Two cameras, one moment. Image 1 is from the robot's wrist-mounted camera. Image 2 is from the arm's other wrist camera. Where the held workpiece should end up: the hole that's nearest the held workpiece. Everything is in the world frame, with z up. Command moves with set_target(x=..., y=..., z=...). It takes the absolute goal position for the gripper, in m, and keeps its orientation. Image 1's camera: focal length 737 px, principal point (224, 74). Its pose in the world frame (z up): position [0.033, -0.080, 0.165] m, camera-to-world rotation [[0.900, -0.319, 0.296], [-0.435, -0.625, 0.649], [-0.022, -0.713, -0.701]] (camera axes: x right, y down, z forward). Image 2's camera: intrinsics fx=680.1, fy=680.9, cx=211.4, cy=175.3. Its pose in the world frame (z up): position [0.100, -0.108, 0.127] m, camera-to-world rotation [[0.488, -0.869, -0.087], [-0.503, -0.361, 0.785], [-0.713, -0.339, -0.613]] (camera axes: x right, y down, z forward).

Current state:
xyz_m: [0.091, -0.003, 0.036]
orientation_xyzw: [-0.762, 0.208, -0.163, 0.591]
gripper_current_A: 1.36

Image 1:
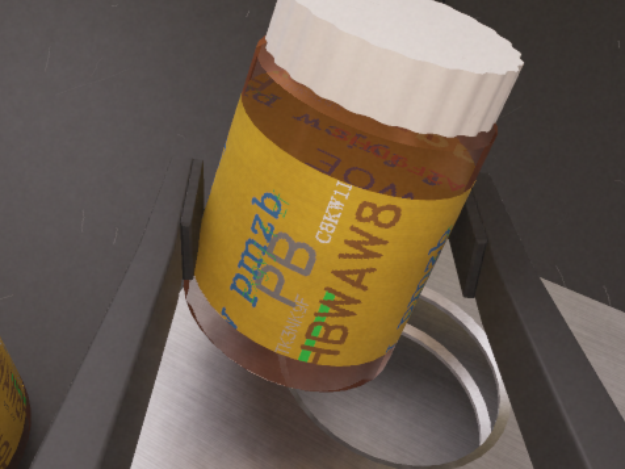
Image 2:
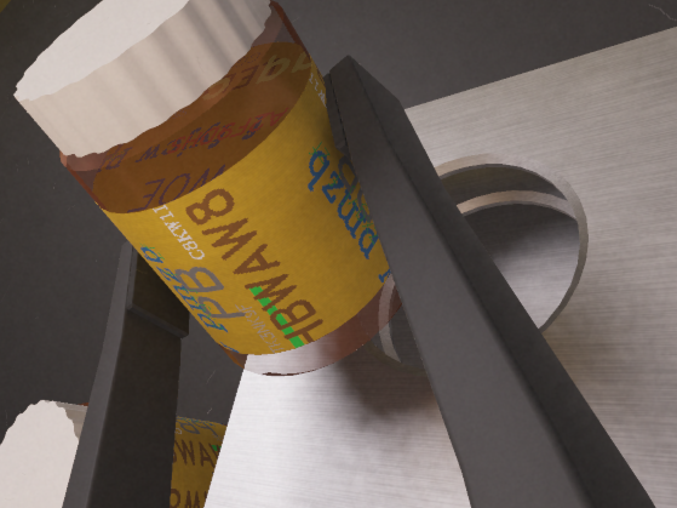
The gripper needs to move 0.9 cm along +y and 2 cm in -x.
set_target(x=0.071, y=0.006, z=0.036)
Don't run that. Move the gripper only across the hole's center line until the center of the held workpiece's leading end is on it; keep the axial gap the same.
set_target(x=0.114, y=-0.016, z=0.033)
